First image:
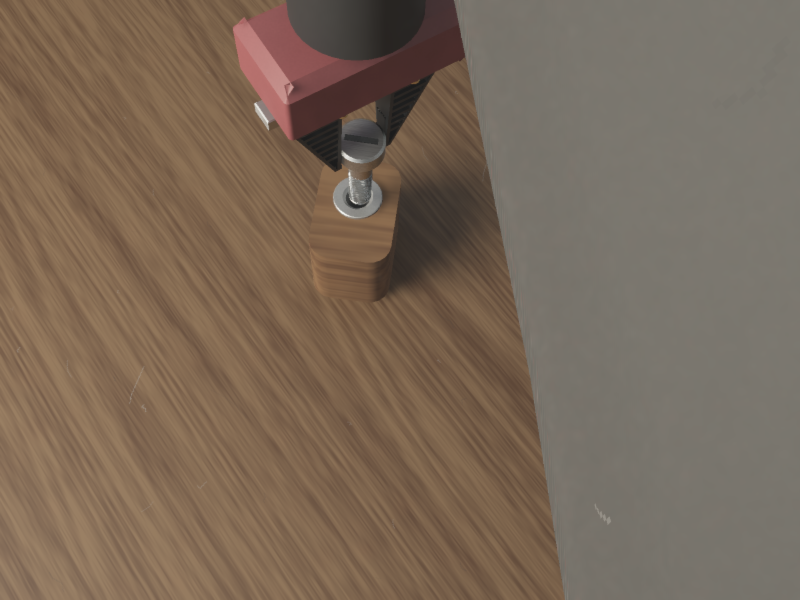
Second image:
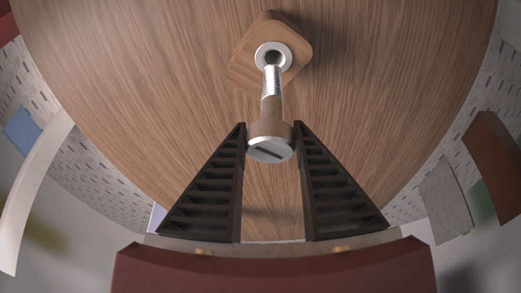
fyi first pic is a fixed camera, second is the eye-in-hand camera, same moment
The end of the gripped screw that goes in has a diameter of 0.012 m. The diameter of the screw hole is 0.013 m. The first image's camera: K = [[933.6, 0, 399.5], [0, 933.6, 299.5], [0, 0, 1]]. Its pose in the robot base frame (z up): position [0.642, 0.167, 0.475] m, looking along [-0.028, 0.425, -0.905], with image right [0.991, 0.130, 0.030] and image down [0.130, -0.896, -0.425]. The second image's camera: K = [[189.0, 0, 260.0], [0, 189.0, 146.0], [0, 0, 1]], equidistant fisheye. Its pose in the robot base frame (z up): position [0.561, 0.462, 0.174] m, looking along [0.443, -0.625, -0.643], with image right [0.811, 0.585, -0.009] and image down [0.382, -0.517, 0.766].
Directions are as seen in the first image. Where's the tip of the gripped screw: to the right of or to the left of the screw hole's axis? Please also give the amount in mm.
Right, 1.2 mm

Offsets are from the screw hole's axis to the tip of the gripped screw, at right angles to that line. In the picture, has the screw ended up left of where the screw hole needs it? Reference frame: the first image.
No

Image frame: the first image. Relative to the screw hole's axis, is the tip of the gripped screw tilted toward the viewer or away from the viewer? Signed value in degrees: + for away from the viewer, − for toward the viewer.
8.2

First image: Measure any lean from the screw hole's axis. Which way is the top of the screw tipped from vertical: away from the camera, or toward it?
toward

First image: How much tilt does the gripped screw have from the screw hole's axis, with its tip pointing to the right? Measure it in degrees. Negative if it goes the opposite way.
-0.8

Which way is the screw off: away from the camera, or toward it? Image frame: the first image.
toward

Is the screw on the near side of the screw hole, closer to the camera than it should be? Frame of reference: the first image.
Yes

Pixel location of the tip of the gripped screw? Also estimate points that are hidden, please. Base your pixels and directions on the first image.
(360, 194)

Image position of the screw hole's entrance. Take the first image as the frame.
(357, 196)

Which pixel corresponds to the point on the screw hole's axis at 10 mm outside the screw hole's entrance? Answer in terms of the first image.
(357, 186)

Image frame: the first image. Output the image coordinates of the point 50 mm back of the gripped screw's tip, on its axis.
(360, 151)

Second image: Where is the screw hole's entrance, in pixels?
(273, 59)

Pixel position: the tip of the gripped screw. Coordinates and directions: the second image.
(272, 70)

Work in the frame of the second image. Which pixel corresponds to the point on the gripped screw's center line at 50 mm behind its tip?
(270, 130)

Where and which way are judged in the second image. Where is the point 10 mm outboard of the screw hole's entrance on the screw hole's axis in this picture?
(274, 65)

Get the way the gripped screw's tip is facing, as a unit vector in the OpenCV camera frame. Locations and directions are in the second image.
[0.06, -0.84, 0.53]

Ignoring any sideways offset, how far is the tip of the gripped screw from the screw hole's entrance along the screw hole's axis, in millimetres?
9.3 mm

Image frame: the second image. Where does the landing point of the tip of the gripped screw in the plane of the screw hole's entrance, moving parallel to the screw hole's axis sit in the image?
(272, 65)

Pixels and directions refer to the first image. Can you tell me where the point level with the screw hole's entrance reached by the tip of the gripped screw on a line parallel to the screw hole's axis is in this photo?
(360, 203)

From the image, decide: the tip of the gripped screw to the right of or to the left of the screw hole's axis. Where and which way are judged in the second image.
Left
